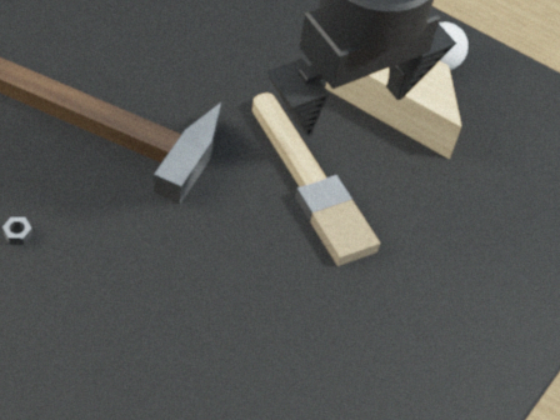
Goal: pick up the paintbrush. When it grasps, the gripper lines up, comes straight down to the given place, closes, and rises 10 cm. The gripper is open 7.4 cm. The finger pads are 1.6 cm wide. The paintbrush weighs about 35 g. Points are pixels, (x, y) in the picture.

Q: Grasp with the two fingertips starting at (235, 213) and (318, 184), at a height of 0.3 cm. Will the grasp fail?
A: Yes.
